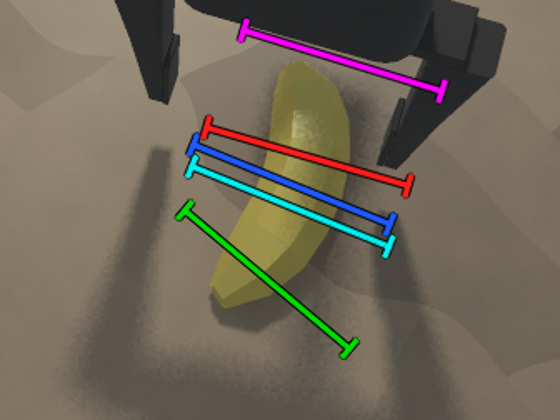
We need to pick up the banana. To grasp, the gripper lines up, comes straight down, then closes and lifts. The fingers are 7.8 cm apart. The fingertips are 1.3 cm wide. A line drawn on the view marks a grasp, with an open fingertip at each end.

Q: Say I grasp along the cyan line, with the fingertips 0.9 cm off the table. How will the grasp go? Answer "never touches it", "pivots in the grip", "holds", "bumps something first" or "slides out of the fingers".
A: holds
